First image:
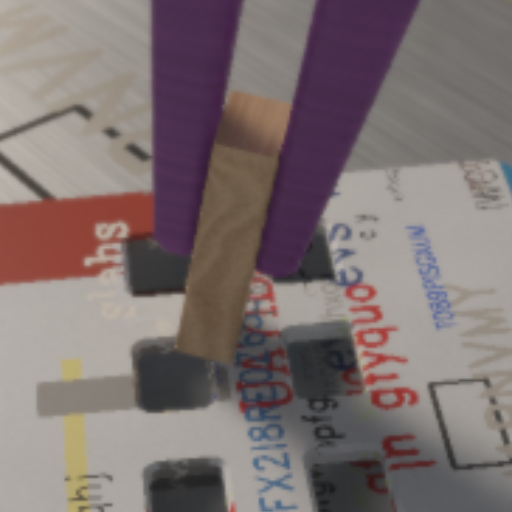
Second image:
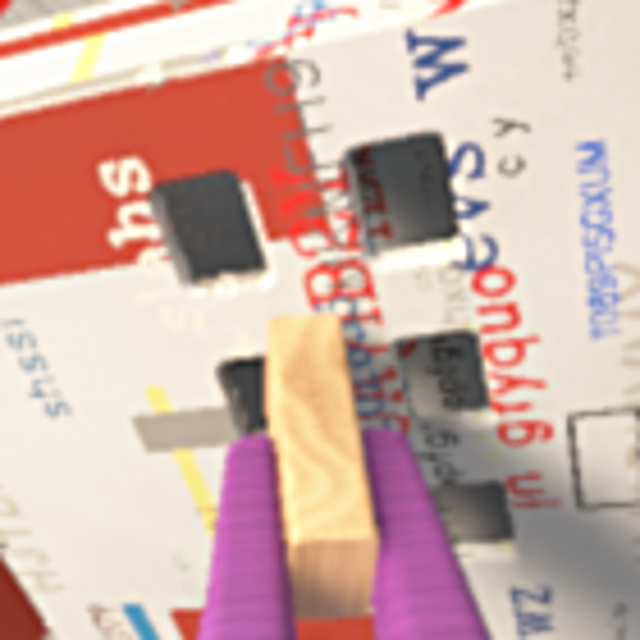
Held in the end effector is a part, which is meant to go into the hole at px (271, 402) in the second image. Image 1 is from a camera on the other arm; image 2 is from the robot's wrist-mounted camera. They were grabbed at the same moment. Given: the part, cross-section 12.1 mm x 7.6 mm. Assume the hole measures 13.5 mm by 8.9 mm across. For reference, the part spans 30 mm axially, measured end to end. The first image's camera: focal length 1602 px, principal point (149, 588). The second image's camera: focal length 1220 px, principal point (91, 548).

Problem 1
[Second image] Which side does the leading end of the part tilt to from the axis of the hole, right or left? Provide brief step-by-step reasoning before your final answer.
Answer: Leading end at (302, 358)
30 mm back along its center line: (331, 579)
If it were straight, that would be at (266, 579)
The difference has a component of 63.6 px right
At about 10.89 px/mm, that's 63.6 / 10.89 = 5.8 mm
Its rear end leans asin(5.8 / 30) = 11° that way, so its leading end points left
Answer: Left
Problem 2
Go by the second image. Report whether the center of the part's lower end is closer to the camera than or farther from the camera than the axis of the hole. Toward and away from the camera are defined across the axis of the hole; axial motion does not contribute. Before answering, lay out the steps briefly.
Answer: The second image: leading end at (302, 358), hole at (271, 402)
The first image: leading end at (211, 328), hole at (173, 372)
Let g be the gap along the axis, d the offset away from the second image's camera, and s the offset to the right in the second image
s ≈ 2.6 mm
In the second image it looks -5.2 mm out along the axis: 0.72 g + 0.7 d - 0.01 s = -5.2
In the first image it looks 5.3 mm out along the axis: 0.78 g - 0.6 d - 0.2 s = 5.3
Solving: g = 1.0 mm, d = -8.4 mm
Answer: Closer
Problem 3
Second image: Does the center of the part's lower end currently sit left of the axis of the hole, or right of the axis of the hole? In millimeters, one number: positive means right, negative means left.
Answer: 2.6
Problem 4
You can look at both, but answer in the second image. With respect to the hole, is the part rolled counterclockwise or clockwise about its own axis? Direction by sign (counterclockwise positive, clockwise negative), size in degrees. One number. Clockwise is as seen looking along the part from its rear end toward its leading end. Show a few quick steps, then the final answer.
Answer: Across its leading end, its midline runs from (267, 360) to (337, 356)
Matched to the hole, that would run from (268, 367) to (337, 349)
So it's rolled about 15° clockwise
Answer: -15
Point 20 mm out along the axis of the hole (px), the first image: (165, 239)
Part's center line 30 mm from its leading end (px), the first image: (253, 124)
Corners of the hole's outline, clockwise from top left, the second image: (217, 364), (295, 354), (322, 439), (248, 446)
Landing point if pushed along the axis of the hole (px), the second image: (303, 351)
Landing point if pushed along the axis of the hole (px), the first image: (211, 334)
